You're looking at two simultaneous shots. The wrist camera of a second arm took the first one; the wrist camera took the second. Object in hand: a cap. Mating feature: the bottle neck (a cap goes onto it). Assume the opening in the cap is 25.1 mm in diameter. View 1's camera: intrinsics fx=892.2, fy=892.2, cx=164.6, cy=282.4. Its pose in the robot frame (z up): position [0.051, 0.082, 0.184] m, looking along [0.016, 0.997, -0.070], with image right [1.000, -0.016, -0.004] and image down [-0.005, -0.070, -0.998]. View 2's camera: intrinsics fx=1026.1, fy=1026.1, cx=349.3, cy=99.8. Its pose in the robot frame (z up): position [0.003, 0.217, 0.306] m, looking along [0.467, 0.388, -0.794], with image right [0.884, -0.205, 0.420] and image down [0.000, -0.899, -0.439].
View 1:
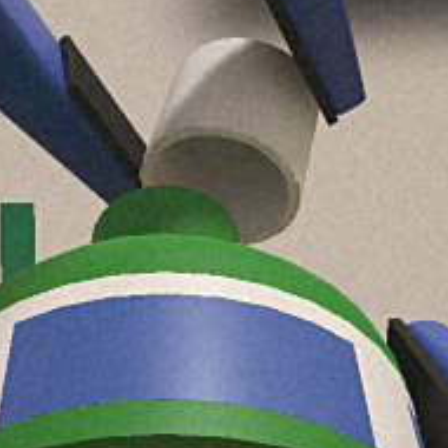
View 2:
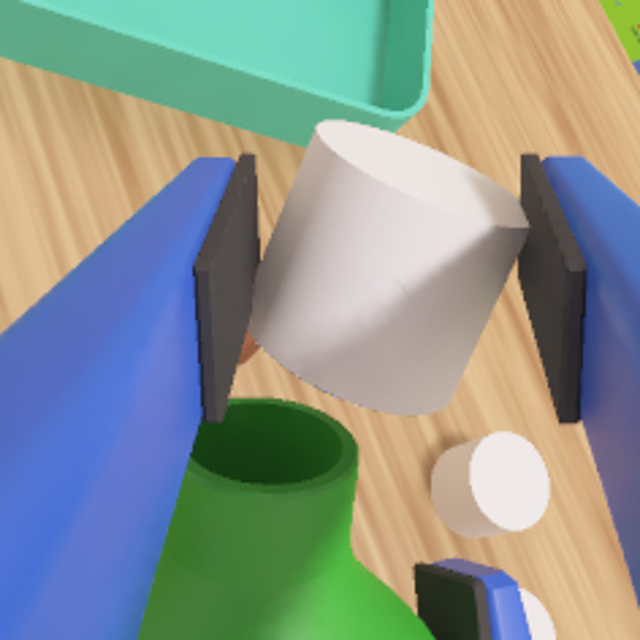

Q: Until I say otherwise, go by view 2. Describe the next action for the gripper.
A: Swing the cap's back end 16° to the left, pivoting on its leading end. Move the cap 9.2 mm to the left and 2.7 mm nearer to the camera. Then guide it straight on.
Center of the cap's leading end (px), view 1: (218,190)
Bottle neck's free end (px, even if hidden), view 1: (165,243)
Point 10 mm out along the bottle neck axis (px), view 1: (165,206)
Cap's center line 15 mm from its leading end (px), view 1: (234,135)
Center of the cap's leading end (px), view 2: (347,348)
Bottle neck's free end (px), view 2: (263,440)
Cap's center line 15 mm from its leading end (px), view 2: (393,243)
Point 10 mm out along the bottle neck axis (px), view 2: (271,366)
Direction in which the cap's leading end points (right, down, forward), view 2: [-0.38, 0.91, 0.18]
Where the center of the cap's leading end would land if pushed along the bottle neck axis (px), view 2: (337,437)
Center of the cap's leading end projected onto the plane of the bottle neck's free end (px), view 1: (222,234)
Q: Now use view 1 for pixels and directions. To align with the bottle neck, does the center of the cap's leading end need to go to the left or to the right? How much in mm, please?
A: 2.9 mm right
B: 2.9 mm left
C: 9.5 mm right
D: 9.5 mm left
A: D
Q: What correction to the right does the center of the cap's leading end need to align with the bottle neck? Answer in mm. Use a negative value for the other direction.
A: -9.5
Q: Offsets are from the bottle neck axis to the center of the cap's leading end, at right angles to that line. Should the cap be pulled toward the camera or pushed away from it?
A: pushed
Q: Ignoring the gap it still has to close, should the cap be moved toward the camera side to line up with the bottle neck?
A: No
